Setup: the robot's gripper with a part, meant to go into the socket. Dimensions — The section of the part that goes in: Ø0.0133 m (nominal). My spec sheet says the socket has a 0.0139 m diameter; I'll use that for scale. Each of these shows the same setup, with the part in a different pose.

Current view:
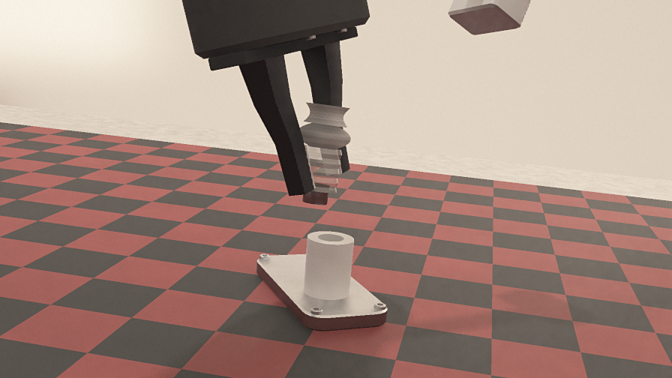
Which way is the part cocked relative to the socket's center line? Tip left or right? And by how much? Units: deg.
3° left

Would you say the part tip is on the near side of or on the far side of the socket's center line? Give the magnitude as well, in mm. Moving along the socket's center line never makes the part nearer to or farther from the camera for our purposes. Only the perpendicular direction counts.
11.1 mm to the far side
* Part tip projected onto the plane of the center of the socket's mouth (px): (312, 230)
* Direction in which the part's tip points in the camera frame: [-0.14, 0.99, 0.09]

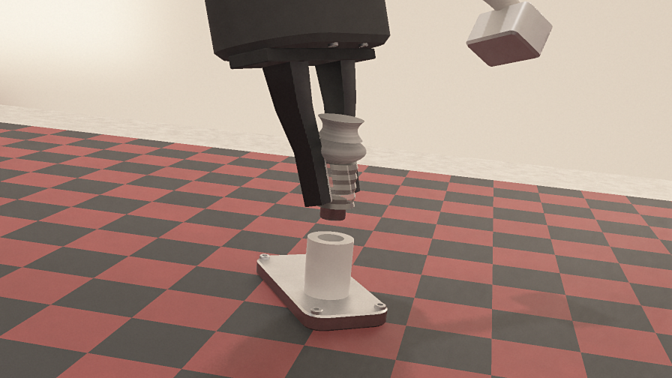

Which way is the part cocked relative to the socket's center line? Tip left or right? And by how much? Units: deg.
0°

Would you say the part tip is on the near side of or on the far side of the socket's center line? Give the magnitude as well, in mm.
0.0 mm
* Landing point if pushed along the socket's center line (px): (330, 237)
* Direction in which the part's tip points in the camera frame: [-0.08, 0.97, 0.22]

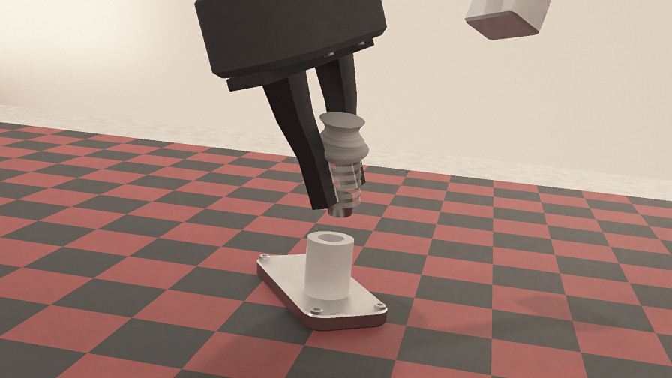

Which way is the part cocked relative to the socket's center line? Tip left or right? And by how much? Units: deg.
4° right

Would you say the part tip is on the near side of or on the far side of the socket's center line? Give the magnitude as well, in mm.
13.9 mm to the far side
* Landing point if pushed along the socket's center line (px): (338, 231)
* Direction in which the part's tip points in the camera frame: [-0.02, 0.94, 0.35]

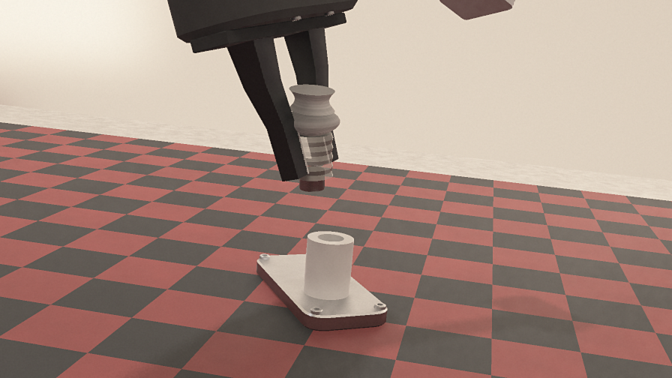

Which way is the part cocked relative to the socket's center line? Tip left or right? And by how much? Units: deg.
4° right

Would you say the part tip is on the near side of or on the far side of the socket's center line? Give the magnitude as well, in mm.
7.4 mm to the far side
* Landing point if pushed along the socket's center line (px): (308, 232)
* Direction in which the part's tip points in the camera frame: [-0.01, 0.96, 0.30]

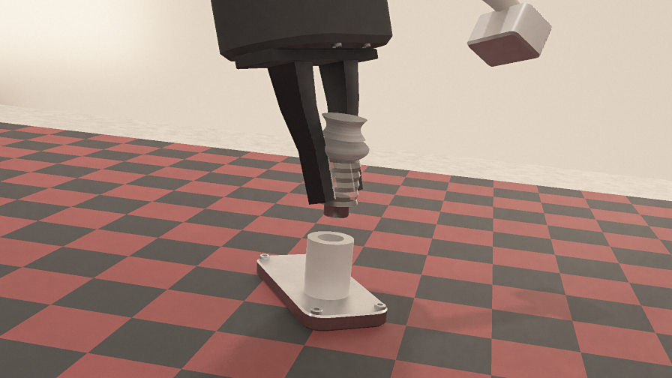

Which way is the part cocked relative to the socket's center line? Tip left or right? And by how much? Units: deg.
0°

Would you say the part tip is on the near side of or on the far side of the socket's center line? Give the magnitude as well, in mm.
7.2 mm to the far side
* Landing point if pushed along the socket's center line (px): (334, 234)
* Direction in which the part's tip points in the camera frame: [-0.08, 0.97, 0.22]

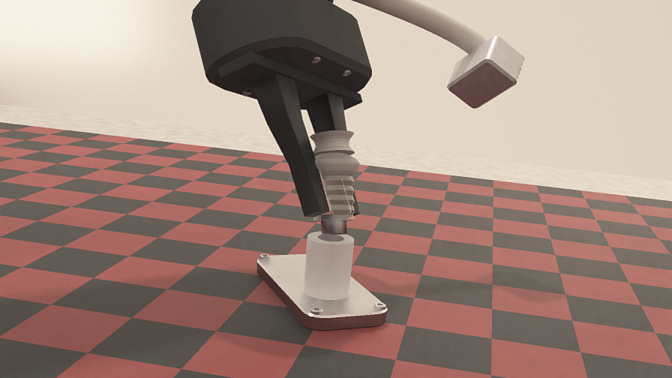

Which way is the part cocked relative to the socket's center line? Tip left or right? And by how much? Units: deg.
6° right

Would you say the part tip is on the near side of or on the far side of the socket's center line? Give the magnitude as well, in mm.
0.8 mm to the near side
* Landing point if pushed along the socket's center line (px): (333, 238)
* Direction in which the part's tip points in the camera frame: [0.03, 1.00, -0.09]

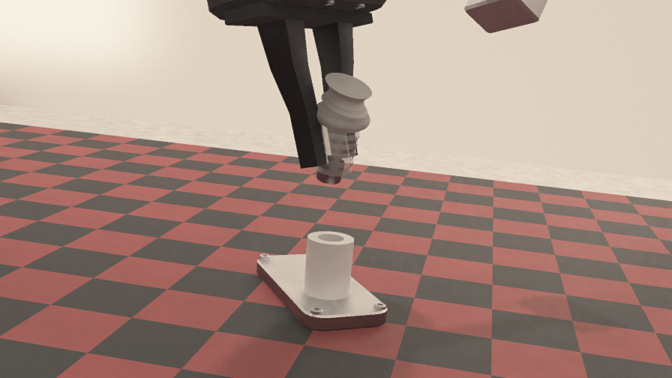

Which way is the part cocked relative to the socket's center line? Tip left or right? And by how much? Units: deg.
7° left

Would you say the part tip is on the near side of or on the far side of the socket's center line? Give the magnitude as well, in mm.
4.3 mm to the far side
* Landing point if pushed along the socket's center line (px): (323, 234)
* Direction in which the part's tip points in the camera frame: [-0.19, 0.87, 0.46]

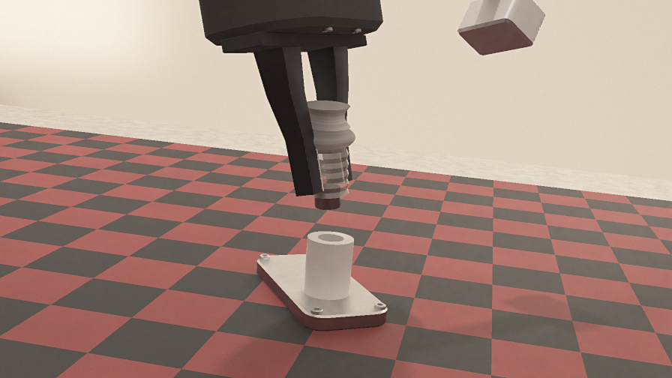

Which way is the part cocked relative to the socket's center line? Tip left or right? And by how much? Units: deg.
5° right

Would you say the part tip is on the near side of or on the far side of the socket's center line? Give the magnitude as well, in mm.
4.9 mm to the near side
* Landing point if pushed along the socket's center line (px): (324, 239)
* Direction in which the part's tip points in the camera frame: [0.01, 0.96, 0.26]
